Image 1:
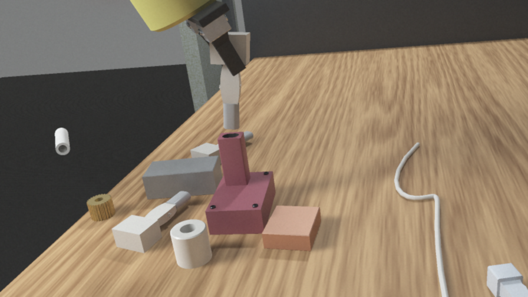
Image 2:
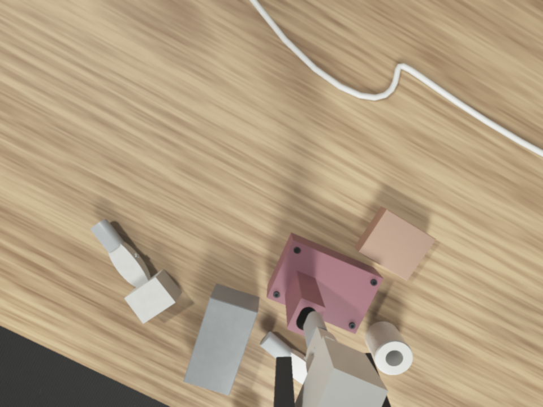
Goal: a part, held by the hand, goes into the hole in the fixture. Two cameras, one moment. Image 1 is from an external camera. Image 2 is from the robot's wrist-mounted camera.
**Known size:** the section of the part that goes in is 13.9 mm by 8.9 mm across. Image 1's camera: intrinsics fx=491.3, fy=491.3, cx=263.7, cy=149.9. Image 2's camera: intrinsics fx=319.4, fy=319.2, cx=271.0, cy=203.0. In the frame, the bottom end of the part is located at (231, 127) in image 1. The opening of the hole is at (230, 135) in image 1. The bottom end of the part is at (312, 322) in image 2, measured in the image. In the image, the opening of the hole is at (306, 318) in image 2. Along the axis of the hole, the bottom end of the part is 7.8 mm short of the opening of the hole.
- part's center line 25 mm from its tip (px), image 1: (231, 100)
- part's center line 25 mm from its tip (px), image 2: (318, 342)
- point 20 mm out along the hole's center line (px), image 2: (310, 337)
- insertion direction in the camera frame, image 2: [0.01, -0.15, 0.99]
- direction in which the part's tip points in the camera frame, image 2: [0.02, -0.01, 1.00]
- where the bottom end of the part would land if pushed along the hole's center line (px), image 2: (311, 316)
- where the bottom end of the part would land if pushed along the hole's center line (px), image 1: (233, 136)

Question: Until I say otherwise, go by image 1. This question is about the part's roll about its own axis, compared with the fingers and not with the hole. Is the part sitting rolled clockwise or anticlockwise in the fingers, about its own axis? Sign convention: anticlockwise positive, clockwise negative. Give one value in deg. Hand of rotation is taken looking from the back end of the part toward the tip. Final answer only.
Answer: -26

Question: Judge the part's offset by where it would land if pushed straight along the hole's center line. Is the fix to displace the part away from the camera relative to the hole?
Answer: Yes

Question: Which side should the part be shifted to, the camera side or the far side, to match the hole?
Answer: The far side, 3 mm.

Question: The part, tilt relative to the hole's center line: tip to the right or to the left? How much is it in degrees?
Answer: 8° left

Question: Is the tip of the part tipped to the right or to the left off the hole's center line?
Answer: left

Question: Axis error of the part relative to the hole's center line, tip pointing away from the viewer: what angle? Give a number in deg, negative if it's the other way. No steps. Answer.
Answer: -2
